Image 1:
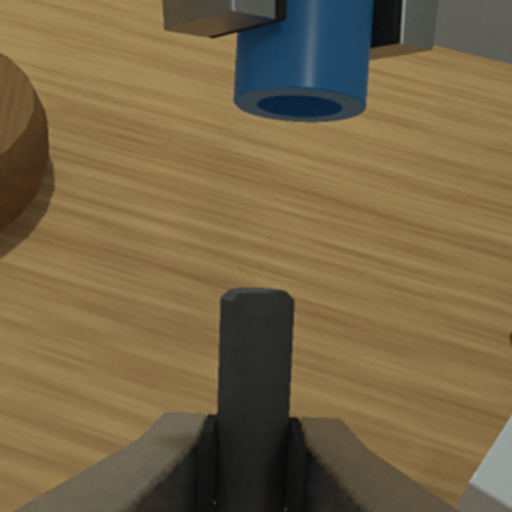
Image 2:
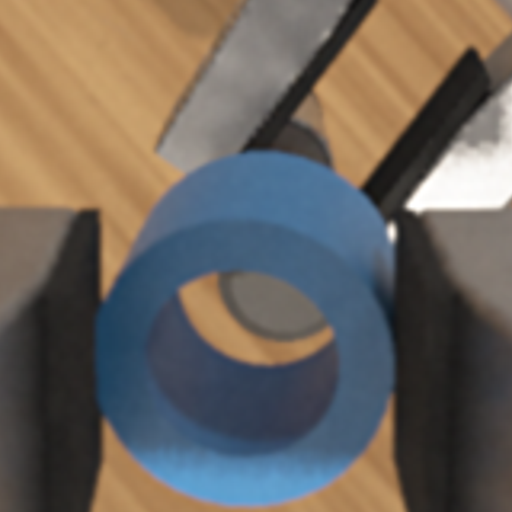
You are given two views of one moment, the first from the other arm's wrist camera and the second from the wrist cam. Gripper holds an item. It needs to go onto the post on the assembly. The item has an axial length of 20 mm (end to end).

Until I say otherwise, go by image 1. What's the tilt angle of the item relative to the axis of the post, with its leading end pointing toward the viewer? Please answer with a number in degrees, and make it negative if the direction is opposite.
8.4
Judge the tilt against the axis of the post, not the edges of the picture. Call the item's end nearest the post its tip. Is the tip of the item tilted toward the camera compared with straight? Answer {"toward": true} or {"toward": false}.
{"toward": true}
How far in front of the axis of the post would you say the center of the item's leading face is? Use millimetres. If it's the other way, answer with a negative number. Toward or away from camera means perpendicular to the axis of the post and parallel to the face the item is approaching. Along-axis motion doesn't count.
4.2
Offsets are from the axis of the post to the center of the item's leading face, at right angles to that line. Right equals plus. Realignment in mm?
-6.2 mm
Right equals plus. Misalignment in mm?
6.2 mm
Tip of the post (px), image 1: (257, 290)
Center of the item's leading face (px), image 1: (299, 106)
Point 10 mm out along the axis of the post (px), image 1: (259, 237)
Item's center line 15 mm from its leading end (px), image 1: (304, 19)
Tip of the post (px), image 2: (285, 279)
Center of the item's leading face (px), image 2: (265, 281)
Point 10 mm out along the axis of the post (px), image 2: (287, 301)
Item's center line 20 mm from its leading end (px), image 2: (241, 364)
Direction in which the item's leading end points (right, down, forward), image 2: [0.10, -0.22, 0.97]
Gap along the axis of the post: 33.2 mm
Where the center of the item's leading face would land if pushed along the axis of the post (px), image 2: (262, 211)
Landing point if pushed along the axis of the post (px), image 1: (290, 294)
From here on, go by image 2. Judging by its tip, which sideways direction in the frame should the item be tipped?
Left
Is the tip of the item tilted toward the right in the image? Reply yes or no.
yes
